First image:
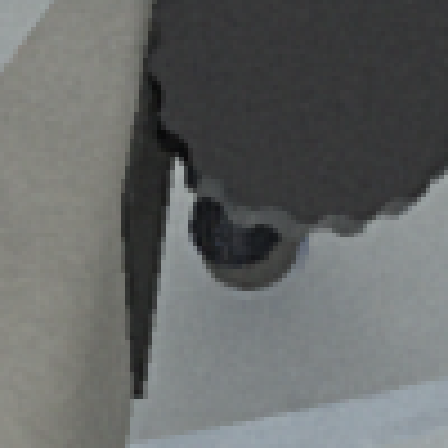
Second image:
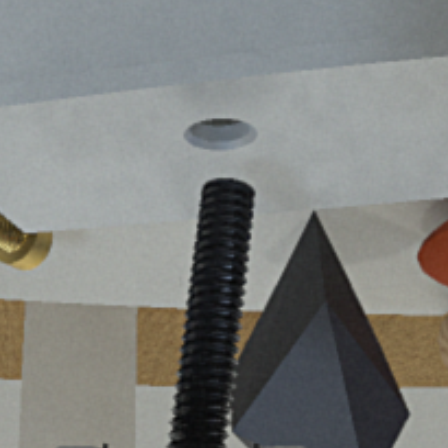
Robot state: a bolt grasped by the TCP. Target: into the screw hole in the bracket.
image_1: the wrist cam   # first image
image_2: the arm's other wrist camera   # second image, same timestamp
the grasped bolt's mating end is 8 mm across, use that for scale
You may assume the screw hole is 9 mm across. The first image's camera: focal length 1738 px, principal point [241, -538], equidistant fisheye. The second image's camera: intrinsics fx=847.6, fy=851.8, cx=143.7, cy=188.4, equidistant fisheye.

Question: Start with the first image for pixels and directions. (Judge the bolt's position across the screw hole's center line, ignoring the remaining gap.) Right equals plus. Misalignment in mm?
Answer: -1.0 mm

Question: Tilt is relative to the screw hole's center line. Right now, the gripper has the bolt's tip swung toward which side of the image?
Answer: Left

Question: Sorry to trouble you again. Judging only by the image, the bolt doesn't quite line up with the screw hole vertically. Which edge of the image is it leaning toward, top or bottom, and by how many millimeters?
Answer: Bottom, 0.9 mm

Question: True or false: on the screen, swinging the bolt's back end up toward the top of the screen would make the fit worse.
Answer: False

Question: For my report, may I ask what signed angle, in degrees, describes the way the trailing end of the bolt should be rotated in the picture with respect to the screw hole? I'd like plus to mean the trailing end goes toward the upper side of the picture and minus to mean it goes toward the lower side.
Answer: +4.9°

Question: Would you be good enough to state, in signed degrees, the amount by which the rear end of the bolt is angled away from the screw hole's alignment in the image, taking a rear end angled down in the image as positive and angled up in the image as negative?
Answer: +4.9°
